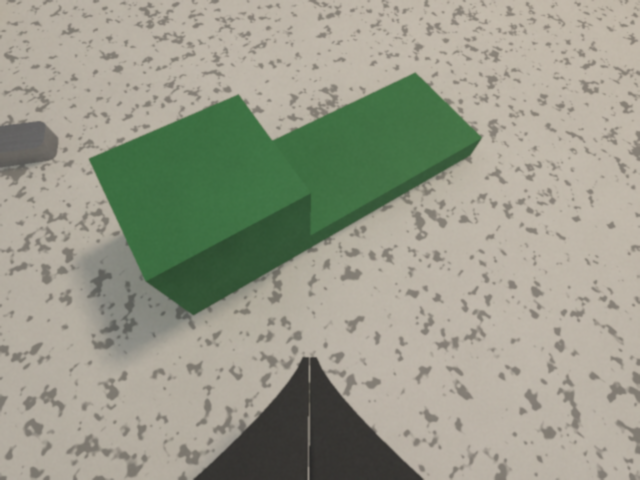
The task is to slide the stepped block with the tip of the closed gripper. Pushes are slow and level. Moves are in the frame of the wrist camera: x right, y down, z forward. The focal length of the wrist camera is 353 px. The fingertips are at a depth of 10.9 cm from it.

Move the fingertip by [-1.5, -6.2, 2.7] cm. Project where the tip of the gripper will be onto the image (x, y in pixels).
[271, 178]

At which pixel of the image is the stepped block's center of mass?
[273, 187]

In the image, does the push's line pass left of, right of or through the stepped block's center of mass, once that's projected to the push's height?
Through it

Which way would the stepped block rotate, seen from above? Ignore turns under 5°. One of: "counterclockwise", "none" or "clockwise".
none
